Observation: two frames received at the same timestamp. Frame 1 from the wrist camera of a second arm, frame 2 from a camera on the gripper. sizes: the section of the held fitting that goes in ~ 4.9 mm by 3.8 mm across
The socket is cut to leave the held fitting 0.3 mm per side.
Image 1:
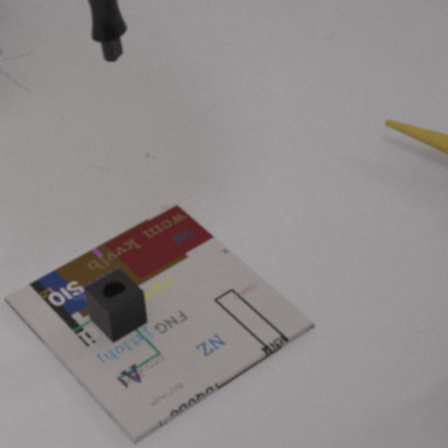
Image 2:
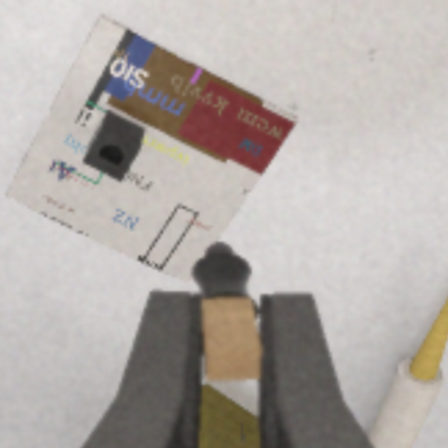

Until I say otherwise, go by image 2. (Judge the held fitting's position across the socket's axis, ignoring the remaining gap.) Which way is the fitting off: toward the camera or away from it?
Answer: Toward the camera, 10 mm.
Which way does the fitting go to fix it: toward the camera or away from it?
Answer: Away from the camera, 10 mm.
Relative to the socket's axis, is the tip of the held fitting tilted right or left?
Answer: left
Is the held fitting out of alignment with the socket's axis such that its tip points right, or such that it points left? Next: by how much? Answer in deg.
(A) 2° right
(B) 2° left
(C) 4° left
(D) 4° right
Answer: B
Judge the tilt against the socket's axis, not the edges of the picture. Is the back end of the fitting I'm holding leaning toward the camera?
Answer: Yes.
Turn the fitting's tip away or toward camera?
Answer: toward
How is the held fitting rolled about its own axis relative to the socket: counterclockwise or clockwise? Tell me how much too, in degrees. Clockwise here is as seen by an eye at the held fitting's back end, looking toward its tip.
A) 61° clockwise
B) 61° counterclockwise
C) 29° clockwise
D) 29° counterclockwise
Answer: D
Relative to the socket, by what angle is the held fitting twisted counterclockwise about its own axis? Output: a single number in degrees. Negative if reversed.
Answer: 29
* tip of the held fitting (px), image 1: [114, 56]
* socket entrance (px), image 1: [114, 289]
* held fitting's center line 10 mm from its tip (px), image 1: [106, 17]
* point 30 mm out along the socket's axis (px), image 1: [100, 198]
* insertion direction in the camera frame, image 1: [0.03, 0.70, 0.72]
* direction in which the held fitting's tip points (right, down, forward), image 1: [0.10, 0.75, 0.66]
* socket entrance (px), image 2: [111, 155]
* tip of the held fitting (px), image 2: [219, 253]
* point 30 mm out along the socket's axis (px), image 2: [92, 221]
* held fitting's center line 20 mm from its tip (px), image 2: [227, 317]
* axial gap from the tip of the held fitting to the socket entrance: 50 mm
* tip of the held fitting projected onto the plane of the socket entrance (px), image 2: [216, 132]
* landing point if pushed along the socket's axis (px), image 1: [133, 217]
